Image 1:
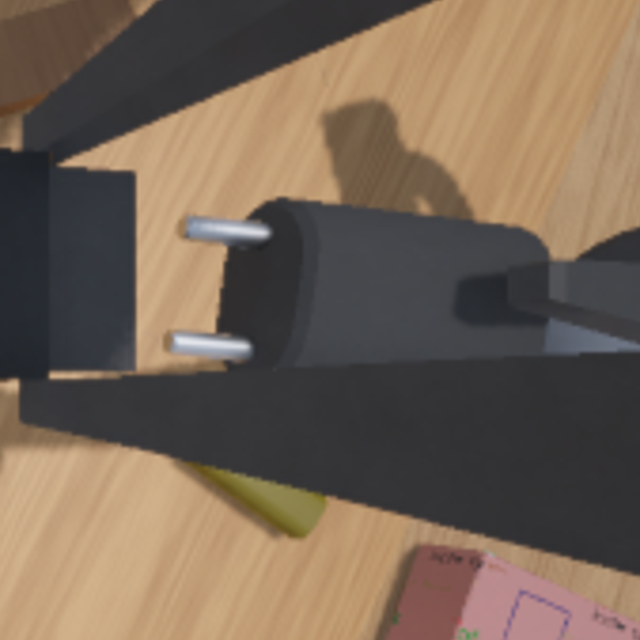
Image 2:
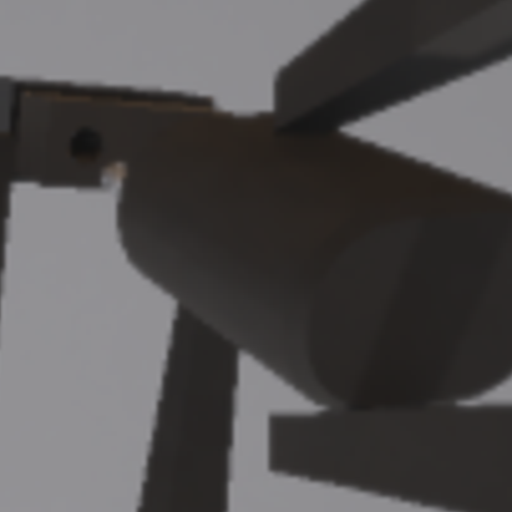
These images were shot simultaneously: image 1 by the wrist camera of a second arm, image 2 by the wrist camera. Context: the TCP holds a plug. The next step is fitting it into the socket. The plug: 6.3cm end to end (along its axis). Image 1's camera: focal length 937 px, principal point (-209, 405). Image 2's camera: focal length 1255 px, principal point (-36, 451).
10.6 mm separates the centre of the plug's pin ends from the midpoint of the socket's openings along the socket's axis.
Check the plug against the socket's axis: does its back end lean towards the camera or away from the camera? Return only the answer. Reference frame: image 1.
Towards
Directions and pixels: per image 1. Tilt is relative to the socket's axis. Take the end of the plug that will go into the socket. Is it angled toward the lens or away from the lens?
Away from the lens
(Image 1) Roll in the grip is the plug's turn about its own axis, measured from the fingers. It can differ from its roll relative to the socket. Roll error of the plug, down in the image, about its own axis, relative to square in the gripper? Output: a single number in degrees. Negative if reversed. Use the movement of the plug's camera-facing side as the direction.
+8
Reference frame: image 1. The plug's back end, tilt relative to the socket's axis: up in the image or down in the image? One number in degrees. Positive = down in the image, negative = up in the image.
+3
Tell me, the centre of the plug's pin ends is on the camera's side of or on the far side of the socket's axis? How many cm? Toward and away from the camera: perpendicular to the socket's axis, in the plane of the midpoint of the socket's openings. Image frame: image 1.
Camera's side, 0.21 cm
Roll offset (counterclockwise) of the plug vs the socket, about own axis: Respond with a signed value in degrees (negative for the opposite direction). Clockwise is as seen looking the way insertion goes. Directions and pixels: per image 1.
+6
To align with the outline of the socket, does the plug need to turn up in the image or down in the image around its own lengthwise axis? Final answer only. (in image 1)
Up
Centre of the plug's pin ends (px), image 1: (174, 284)
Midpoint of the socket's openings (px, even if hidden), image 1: (112, 276)
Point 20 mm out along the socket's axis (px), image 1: (213, 281)
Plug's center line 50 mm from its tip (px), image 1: (431, 310)
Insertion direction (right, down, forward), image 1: [-0.96, 0.00, -0.27]
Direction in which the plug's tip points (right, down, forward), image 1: [-0.98, -0.07, -0.19]
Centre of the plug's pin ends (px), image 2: (176, 173)
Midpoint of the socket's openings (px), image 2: (145, 150)
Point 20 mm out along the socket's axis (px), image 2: (196, 167)
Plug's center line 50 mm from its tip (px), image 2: (365, 274)
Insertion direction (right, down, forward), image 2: [-0.22, -0.33, 0.92]
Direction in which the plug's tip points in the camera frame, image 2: [-0.27, -0.42, 0.87]
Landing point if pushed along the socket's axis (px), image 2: (150, 164)
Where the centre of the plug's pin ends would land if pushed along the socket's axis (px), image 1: (119, 282)
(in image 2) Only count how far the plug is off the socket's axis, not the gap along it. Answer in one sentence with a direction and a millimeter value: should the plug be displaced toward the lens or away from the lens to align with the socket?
It should be displaced 1.6 mm toward the lens.
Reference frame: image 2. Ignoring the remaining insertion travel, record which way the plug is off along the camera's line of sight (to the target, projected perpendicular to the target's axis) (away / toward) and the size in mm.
Away, 1.6 mm
